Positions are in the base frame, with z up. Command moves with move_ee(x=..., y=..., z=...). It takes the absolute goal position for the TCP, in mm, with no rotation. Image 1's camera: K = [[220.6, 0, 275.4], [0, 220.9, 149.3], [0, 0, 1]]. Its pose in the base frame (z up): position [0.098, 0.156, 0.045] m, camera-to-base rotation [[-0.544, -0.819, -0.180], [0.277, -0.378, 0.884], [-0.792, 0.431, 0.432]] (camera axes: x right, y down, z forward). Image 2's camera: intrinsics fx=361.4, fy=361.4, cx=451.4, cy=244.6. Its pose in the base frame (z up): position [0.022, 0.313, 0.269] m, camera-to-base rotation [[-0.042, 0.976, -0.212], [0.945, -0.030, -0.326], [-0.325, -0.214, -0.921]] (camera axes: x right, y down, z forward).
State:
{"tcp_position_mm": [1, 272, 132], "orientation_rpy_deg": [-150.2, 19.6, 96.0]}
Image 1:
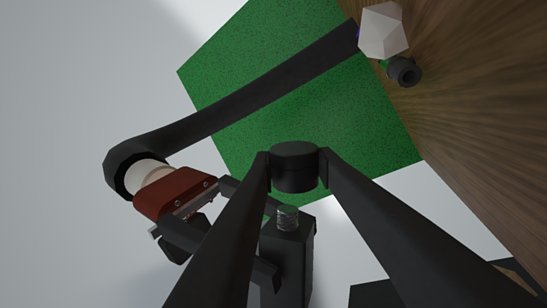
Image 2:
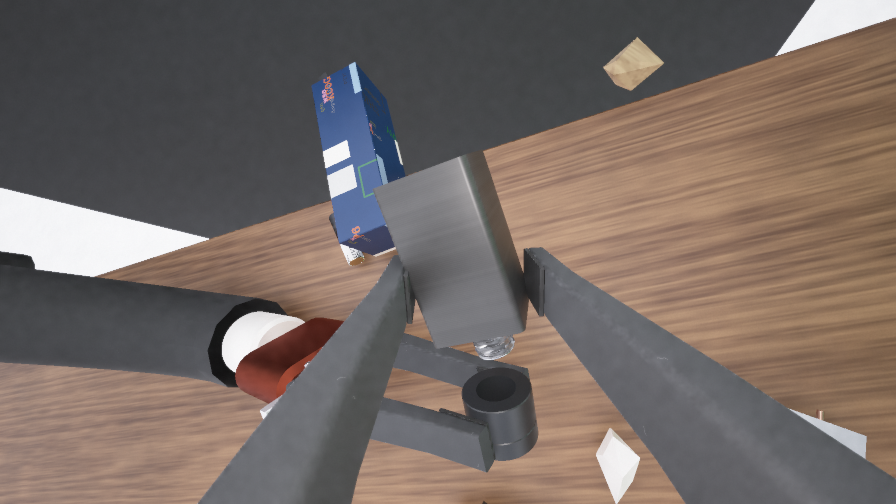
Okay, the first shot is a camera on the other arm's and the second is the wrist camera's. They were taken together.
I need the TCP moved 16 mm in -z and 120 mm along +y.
move_ee(x=1, y=392, z=116)

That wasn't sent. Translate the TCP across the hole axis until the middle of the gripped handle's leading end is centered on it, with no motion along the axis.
move_ee(x=-2, y=267, z=125)
